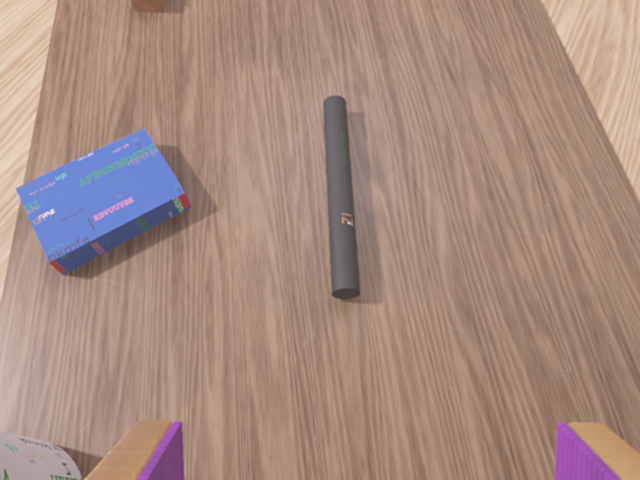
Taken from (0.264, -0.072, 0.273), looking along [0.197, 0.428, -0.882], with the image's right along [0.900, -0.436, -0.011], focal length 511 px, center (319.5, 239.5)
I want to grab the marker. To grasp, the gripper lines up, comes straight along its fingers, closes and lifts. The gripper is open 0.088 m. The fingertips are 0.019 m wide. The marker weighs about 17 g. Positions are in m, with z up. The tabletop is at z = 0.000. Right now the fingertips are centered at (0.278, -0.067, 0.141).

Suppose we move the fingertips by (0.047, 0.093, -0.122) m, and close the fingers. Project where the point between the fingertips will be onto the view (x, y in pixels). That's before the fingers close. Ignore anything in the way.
(346, 272)

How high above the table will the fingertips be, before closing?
0.019 m

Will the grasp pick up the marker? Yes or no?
No

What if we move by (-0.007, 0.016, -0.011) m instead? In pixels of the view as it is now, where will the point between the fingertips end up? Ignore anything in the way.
(312, 416)

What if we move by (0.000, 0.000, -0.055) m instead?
(356, 474)
